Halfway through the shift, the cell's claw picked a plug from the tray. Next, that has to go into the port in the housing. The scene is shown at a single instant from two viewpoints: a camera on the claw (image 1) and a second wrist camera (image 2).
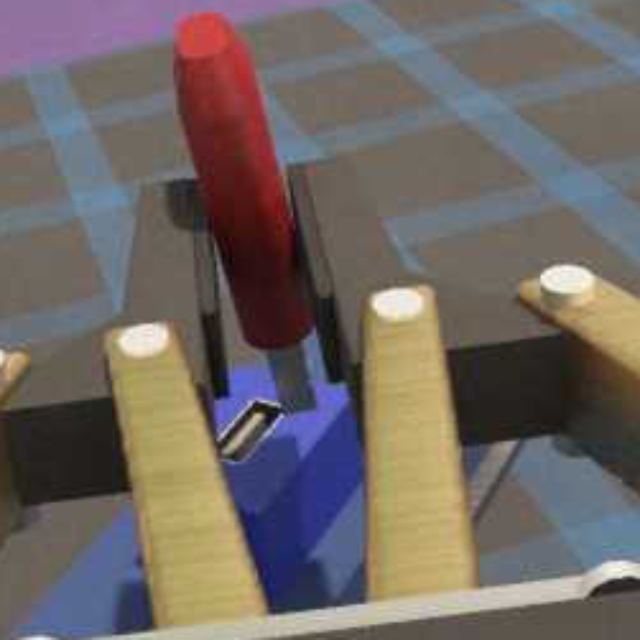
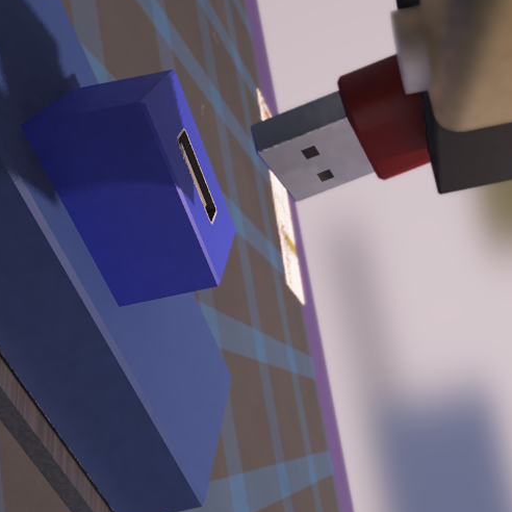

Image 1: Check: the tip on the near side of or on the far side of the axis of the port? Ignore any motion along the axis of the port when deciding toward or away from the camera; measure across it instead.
Near side
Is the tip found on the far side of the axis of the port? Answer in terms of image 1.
No
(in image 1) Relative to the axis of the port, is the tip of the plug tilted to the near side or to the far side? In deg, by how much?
8 degrees to the far side
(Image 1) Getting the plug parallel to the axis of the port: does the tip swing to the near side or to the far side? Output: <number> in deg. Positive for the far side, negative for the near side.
-8
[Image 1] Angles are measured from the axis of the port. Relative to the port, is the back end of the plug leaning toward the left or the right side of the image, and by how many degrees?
Toward the left side, 5 degrees
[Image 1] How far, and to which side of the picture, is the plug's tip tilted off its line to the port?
5° to the right
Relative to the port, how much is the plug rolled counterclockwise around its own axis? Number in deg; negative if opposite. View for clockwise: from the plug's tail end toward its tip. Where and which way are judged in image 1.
35
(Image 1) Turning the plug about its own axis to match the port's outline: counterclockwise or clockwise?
Clockwise
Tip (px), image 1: [294, 379]
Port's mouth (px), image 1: [247, 430]
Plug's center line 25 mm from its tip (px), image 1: [253, 224]
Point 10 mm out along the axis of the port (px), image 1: [238, 369]
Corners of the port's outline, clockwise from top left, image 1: [254, 400], [286, 408], [240, 463], [208, 454]
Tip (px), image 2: [274, 166]
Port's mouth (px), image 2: [197, 177]
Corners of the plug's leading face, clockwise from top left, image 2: [248, 124], [289, 177], [296, 203], [256, 153]
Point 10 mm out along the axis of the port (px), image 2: [265, 163]
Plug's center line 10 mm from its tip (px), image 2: [345, 138]
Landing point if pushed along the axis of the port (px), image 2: [176, 186]
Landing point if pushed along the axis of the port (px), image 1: [306, 462]
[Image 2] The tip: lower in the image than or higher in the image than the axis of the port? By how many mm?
0.6 mm lower
